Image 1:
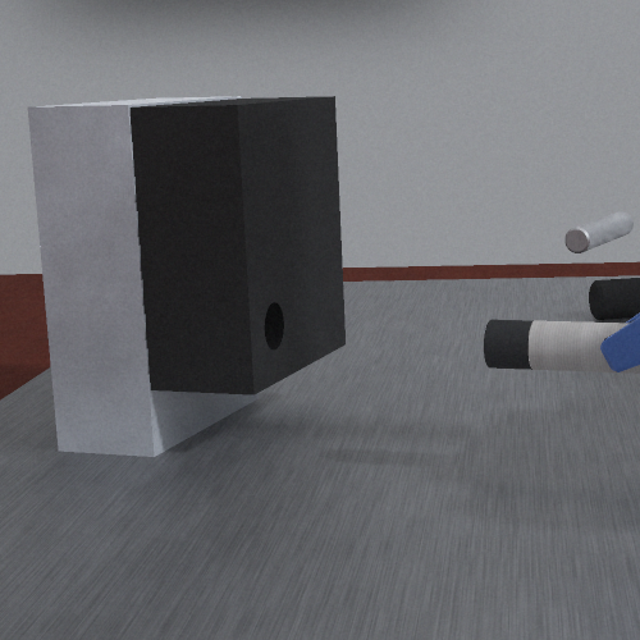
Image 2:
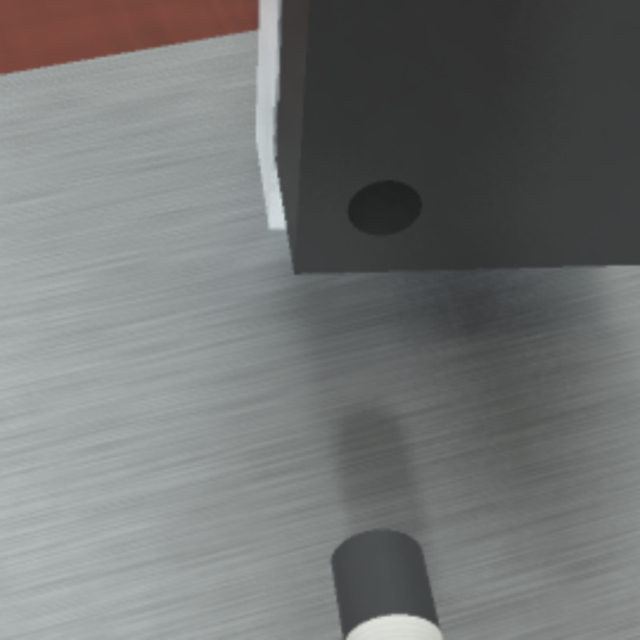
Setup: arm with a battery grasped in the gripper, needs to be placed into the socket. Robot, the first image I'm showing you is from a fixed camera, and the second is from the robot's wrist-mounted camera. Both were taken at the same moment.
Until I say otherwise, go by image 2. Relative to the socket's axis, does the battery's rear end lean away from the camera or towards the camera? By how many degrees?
0°

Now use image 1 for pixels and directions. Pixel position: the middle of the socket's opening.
(274, 326)

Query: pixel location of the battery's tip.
(489, 343)

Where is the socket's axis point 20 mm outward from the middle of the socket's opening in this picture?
(354, 328)

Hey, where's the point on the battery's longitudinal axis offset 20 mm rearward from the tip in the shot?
(580, 346)

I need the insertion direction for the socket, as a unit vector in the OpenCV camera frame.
[-0.95, -0.04, 0.30]

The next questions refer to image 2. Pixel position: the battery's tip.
(376, 555)

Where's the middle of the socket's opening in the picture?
(384, 208)

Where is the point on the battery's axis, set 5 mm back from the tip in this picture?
(384, 598)

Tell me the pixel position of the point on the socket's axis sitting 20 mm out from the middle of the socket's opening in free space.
(411, 310)

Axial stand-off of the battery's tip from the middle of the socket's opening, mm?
55.3 mm

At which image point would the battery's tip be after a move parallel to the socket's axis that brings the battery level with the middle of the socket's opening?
(310, 211)

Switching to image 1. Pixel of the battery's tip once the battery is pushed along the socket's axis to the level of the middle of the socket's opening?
(254, 336)
